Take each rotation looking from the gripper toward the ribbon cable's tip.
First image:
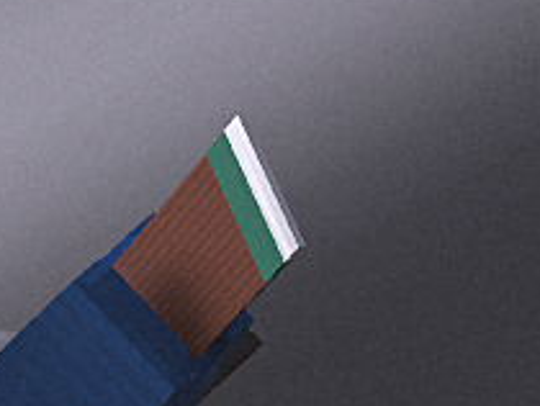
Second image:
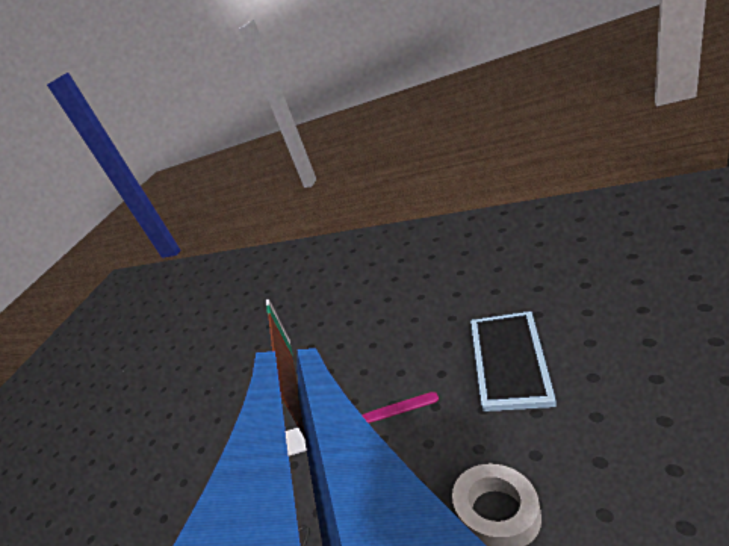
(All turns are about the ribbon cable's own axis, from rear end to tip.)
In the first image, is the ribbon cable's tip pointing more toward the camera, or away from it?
Toward

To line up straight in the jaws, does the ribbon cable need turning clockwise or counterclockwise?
Clockwise

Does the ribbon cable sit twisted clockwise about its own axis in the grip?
No
